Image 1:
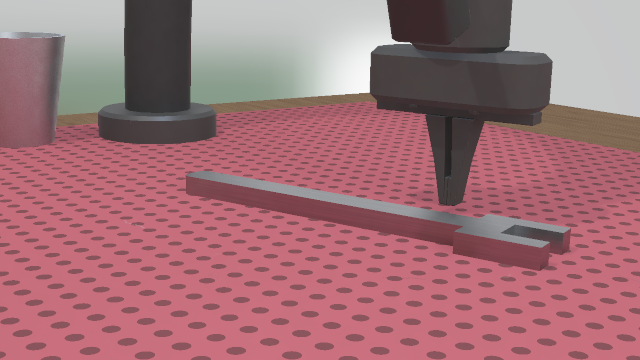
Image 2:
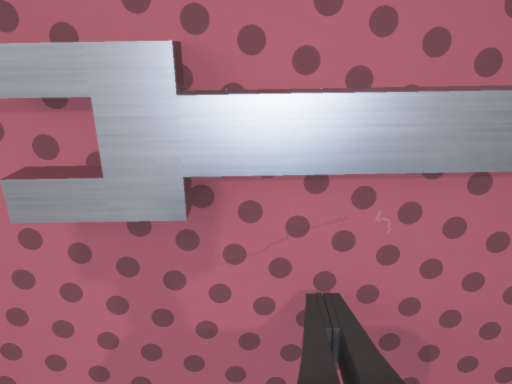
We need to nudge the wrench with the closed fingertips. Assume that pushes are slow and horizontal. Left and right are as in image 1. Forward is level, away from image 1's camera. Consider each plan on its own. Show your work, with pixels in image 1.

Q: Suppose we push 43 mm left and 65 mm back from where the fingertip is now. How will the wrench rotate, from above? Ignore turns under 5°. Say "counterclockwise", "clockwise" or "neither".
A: Center of mass: [368, 214]
Path: [450, 203] to [378, 236]
Looking along the push, its line passes 22 mm left of the center of mass.
Pushing on the left turns it clockwise.
Answer: clockwise

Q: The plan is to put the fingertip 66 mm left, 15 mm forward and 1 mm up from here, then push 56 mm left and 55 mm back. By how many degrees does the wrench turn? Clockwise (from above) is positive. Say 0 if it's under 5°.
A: Center of mass: [368, 214]
Path: [327, 192] to [213, 216]
Looking along the push, its line passes 46 mm right of the center of mass.
Pushing on the right turns it counterclockwise.
Answer: -31

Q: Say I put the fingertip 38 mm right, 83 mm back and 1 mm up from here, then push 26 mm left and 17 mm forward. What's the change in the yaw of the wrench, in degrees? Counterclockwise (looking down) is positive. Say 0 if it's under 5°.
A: Center of mass: [368, 214]
Path: [563, 250] to [497, 237]
The line of the push goes through the center of mass.
That leaves almost no lever to turn it.
Answer: 0
